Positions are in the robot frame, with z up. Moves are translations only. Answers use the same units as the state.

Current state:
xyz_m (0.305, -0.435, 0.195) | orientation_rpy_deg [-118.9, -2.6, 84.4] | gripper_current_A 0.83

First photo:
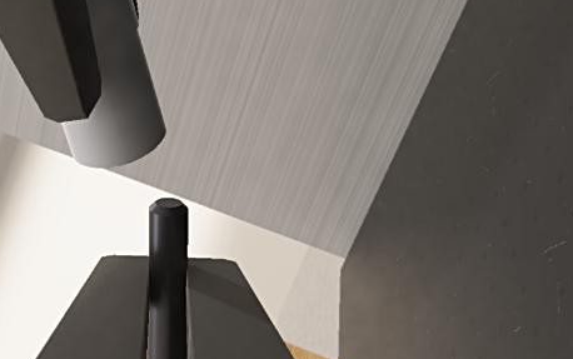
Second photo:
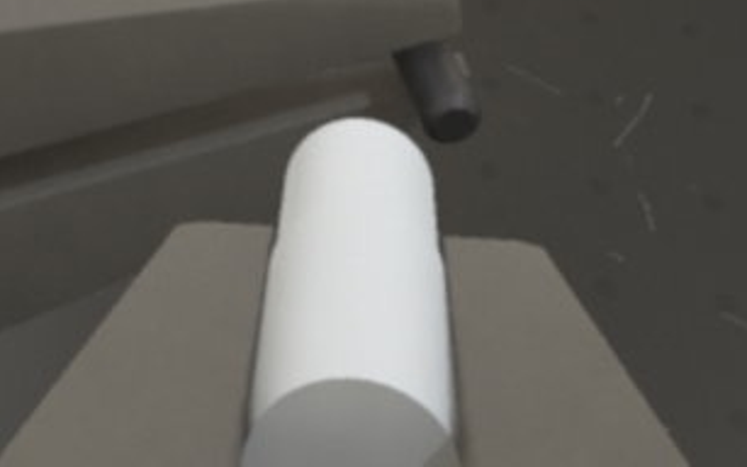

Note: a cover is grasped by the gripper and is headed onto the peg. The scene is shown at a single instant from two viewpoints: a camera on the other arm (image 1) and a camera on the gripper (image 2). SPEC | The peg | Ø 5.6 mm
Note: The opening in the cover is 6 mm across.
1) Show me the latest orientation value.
[-118.9, -2.6, 84.4]
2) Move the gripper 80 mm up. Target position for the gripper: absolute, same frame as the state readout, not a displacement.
(0.305, -0.435, 0.275)
